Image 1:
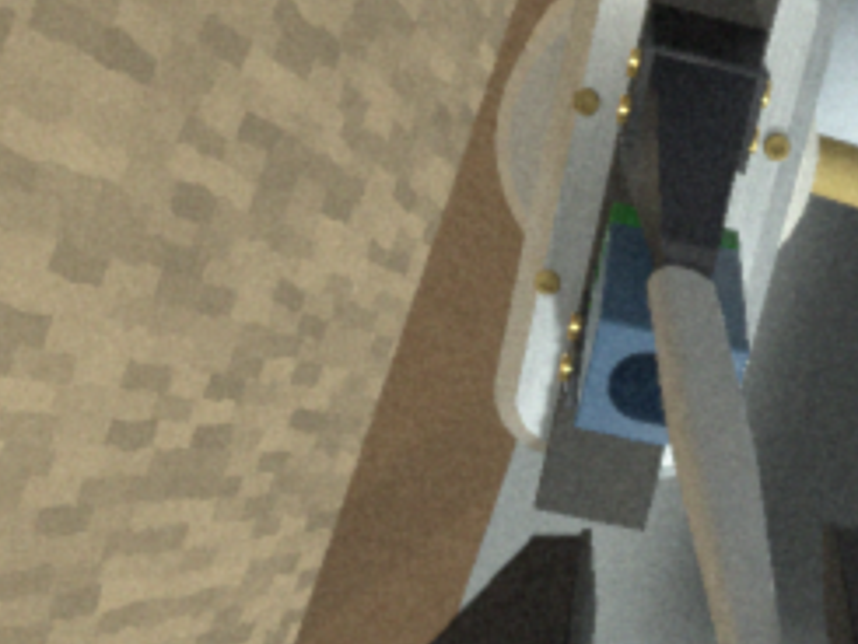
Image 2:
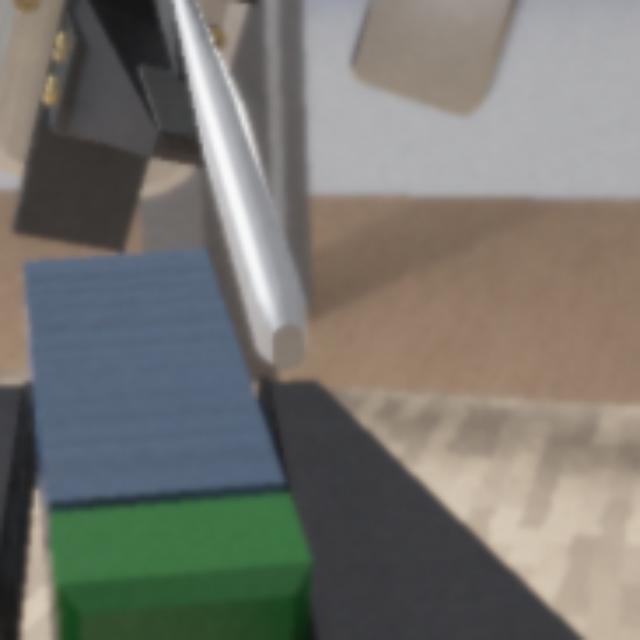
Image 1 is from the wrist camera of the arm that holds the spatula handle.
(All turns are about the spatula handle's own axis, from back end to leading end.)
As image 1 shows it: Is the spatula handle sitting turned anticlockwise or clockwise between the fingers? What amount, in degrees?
19.1° clockwise
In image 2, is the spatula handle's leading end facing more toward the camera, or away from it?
Toward
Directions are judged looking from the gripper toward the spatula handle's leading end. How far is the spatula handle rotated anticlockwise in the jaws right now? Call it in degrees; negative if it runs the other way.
-19.1
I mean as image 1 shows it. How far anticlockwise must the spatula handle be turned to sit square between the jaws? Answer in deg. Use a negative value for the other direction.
+19.1
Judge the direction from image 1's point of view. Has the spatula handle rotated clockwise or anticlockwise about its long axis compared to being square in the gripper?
Clockwise
